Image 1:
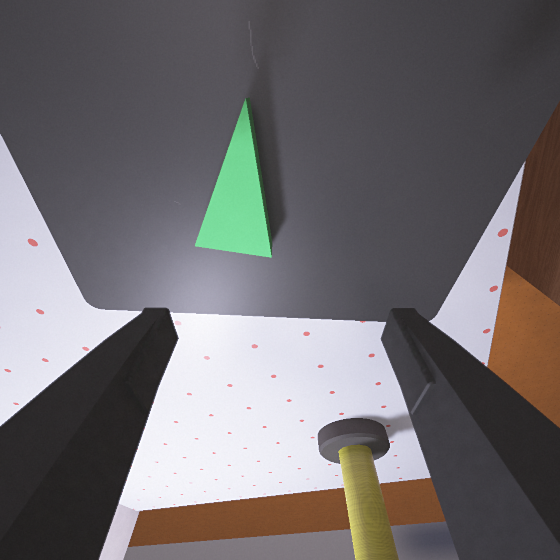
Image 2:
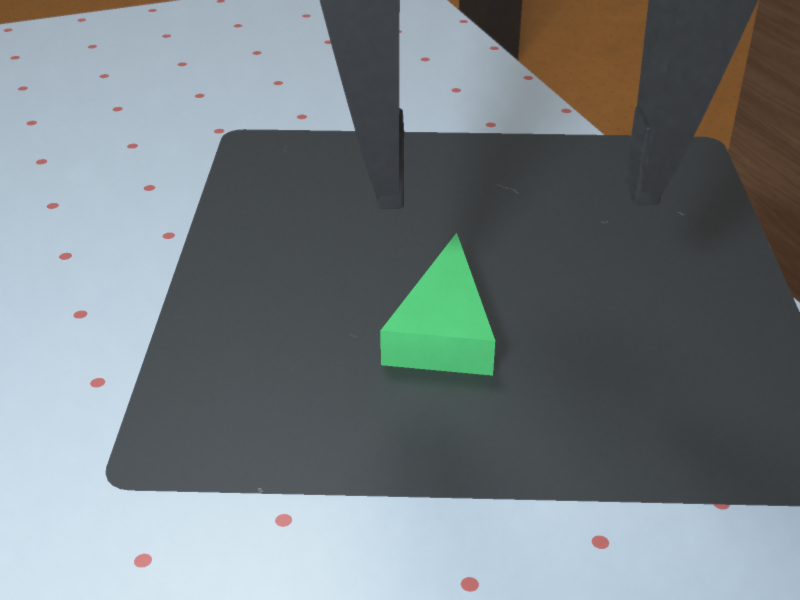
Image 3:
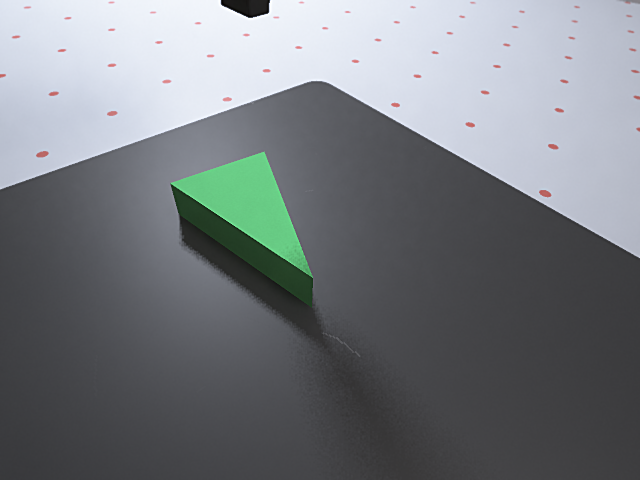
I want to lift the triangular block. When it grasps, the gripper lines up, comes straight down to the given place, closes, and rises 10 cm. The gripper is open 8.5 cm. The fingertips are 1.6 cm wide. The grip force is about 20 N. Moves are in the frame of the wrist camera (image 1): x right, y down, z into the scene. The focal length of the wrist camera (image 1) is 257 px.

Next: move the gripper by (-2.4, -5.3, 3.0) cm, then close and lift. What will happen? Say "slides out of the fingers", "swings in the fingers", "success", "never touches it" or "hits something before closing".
never touches it
